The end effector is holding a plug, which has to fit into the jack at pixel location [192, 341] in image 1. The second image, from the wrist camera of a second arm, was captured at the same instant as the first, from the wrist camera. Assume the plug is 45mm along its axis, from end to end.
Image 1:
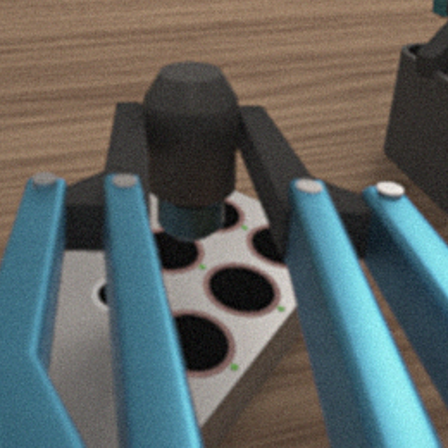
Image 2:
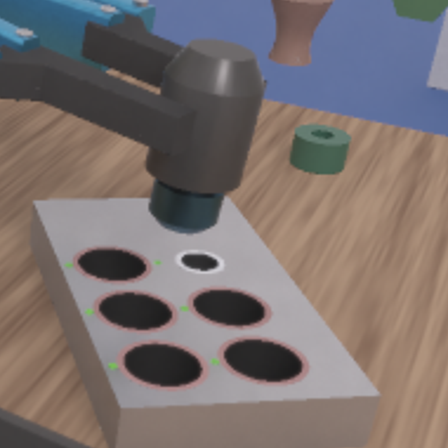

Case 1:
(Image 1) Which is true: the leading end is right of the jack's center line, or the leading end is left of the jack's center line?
Left
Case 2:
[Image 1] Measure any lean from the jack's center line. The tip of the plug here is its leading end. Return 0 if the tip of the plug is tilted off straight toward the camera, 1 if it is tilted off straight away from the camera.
0
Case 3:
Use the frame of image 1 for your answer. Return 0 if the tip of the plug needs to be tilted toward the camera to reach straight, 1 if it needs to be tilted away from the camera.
1
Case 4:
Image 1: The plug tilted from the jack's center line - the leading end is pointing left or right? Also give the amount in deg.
3° right
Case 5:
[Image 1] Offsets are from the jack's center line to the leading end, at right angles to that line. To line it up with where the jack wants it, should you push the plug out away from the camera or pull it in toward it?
Pull in
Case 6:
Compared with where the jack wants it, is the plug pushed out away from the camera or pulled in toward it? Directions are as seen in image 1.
Pushed out
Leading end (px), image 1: (189, 227)
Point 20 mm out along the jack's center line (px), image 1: (197, 277)
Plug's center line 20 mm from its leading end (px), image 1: (190, 161)
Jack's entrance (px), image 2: (112, 264)
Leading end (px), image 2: (180, 222)
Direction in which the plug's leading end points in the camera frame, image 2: [-0.13, 0.84, 0.53]
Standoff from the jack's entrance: 20 mm
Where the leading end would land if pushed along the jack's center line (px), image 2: (170, 290)
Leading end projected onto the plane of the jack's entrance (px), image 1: (185, 286)
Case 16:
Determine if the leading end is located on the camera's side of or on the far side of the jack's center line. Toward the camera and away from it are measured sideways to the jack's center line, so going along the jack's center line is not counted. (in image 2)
Camera's side
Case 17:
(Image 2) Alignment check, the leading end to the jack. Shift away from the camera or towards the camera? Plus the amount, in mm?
11 mm away
